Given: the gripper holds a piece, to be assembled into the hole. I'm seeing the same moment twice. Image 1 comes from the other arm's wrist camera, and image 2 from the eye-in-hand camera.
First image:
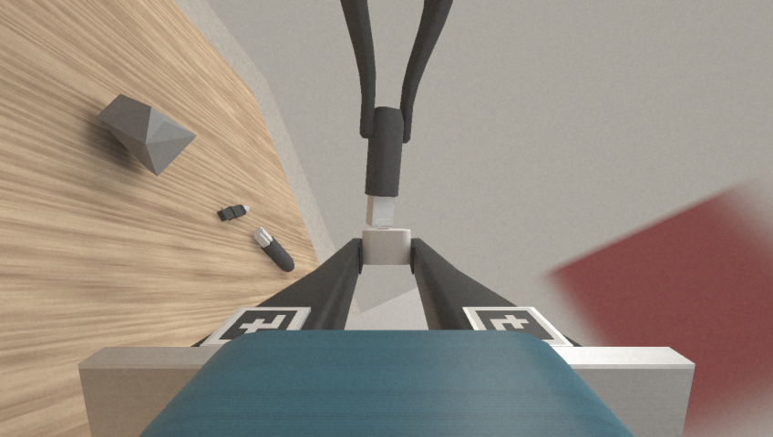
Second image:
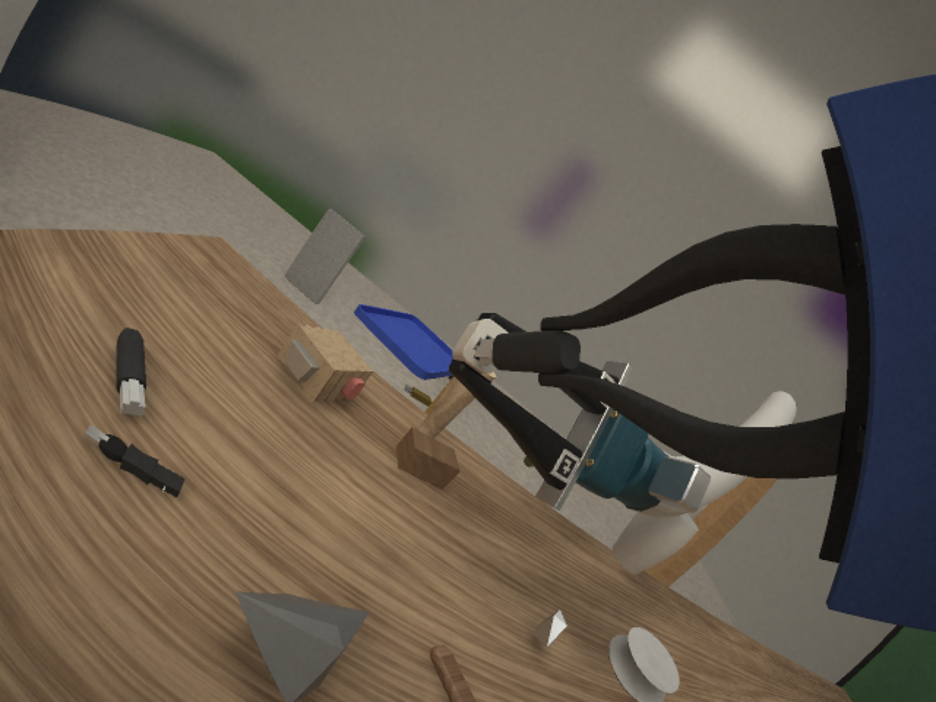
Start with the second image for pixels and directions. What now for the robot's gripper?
Swing the piece's tail end 2 degrees up in the image and 10 degrees toward the camera, pivoting on its tip. Turn it 30 degrees clockwise, as seen from its tail end. Shift the piece 0.8 mm up in the image and 1.9 mm away from the camera. Then slide it straight in.
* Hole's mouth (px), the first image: (382, 229)
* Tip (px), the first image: (379, 225)
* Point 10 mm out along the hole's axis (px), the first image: (382, 209)
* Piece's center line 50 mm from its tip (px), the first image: (386, 122)
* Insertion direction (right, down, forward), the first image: [0.00, 1.00, -0.02]
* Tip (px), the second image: (485, 352)
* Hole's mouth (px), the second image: (487, 350)
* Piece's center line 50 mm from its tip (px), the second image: (559, 352)
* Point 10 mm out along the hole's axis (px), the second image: (495, 349)
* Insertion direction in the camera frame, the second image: [-0.34, 0.03, 0.94]
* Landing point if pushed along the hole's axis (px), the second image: (483, 352)
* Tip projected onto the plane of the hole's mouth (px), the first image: (379, 229)
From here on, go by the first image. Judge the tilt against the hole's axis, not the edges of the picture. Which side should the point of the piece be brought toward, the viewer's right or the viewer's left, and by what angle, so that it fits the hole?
The viewer's right, 4°
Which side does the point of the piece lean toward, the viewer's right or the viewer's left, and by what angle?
The viewer's left, 4°
